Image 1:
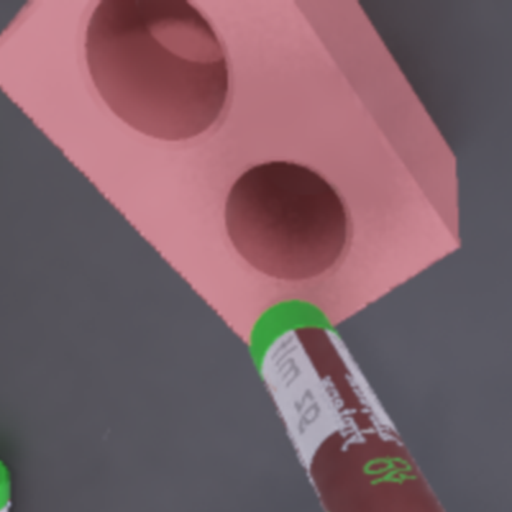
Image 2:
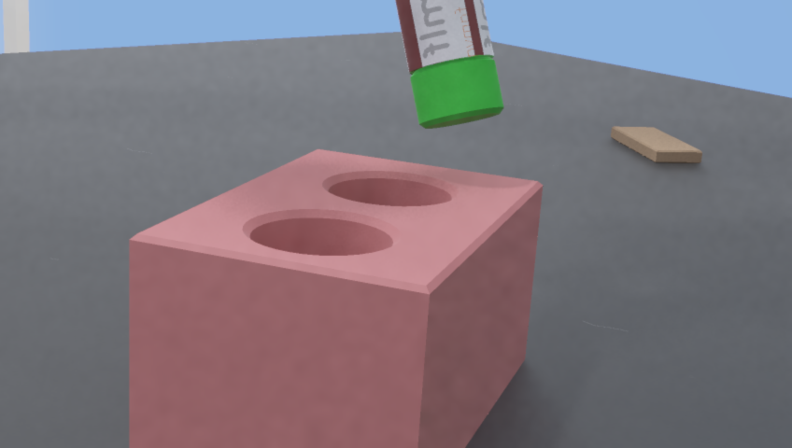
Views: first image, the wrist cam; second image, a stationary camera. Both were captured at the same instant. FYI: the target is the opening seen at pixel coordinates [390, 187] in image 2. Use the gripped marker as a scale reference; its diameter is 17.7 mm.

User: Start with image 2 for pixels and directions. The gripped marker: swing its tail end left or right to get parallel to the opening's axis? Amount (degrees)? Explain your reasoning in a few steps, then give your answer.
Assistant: Leading end at (462, 120)
20 mm back along its center line: (443, 25)
If it were straight, that would be at (470, 23)
The difference has a component of 25.9 px left
At about 4.93 px/mm, that's 25.9 / 4.93 = 5.3 mm
Its tail end leans asin(5.3 / 20) = 15° that way, so its leading end points right
Answer: right, 15°

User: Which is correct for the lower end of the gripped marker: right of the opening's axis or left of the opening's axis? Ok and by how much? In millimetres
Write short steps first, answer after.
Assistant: Leading end at (462, 120), opening at (390, 187)
Gap along the axis ≈ 12.4 mm
Pushed straight in, it lands at (457, 179)
Its miss has a component of 66.2 px right
Scale that way ≈ 4.9 px/mm
Offset = 66.2 / 4.9 = 13.5 mm
Answer: right, 13.5 mm

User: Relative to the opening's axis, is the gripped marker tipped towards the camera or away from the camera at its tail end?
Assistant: away

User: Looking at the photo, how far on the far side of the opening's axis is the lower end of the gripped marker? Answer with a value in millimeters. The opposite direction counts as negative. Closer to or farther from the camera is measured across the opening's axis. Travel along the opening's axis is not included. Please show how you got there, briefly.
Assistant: Image 2: leading end at (462, 120), opening at (390, 187)
Image 1: leading end at (289, 337), opening at (285, 227)
Let g be the gap along the axis, d the offset away from image 2's camera, and s the offset to the right in image 2
s ≈ 13.5 mm
In image 2 it looks 14.6 mm out along the axis: 0.97 g + 0.25 d - 0.01 s = 14.6
In image 1 it looks 5.3 mm across the axis (right is positive): 0.94 d - 0.35 s = 5.3
Solving: g = 12.4 mm, d = 10.7 mm
Answer: 10.7
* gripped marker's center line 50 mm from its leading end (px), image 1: (368, 483)
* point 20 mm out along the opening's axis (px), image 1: (274, 281)
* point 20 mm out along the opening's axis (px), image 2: (397, 88)
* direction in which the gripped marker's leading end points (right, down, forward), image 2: [0.19, 0.98, 0.00]
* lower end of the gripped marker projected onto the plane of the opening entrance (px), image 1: (295, 304)

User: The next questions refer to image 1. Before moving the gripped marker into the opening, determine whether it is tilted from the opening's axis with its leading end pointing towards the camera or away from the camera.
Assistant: away

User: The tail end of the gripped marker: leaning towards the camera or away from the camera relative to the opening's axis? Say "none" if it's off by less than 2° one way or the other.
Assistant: towards
